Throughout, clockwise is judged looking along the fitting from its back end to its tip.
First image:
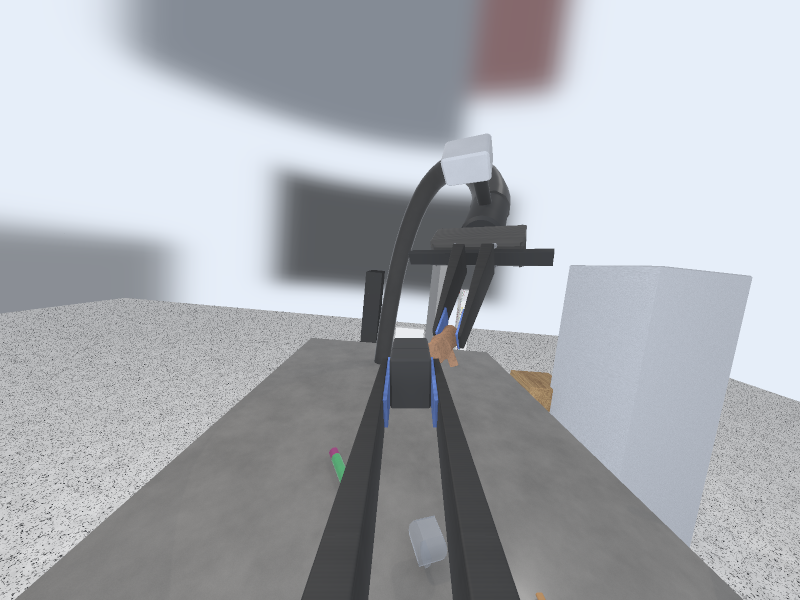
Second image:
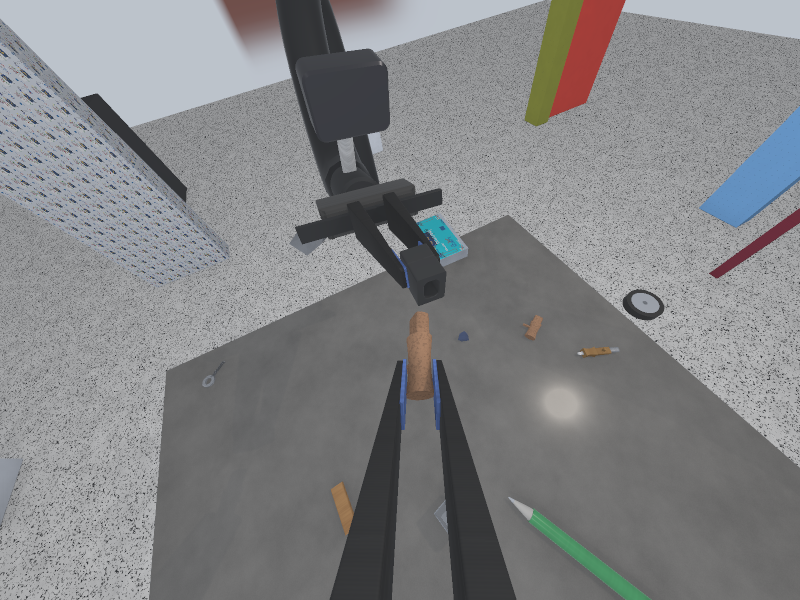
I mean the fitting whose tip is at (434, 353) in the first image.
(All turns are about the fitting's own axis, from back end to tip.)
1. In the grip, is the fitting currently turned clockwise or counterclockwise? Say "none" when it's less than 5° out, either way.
Clockwise
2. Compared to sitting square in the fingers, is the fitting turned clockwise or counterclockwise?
Clockwise
